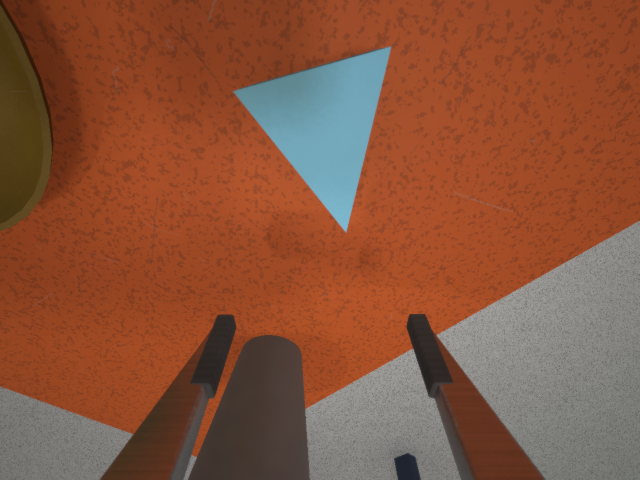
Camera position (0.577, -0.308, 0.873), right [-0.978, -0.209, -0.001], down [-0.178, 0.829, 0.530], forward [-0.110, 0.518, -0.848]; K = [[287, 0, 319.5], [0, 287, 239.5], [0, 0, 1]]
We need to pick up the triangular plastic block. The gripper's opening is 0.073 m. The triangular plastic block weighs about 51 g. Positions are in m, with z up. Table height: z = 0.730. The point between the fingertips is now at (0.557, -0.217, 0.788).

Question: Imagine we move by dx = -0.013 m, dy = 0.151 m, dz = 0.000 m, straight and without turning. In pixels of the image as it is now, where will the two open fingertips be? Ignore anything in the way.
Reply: (241, 470) and (345, 470)

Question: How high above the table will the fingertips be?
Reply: 0.058 m

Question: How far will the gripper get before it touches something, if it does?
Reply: About 0.067 m

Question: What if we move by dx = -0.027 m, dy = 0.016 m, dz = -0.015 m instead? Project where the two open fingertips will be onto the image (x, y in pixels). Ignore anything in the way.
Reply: (295, 327) and (439, 327)

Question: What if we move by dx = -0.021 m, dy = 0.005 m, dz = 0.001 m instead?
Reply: (283, 337) and (448, 336)

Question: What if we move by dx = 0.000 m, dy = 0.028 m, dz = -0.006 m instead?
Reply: (235, 350) and (383, 349)

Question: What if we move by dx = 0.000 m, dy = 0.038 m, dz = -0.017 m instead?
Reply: (239, 344) and (373, 344)

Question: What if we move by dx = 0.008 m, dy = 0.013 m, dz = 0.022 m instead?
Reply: (198, 385) and (390, 384)

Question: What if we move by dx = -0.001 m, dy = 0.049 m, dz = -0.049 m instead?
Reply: (250, 314) and (361, 314)

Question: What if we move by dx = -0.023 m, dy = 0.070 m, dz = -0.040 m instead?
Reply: (278, 351) and (386, 350)

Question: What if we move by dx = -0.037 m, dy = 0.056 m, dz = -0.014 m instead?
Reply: (301, 376) and (426, 376)
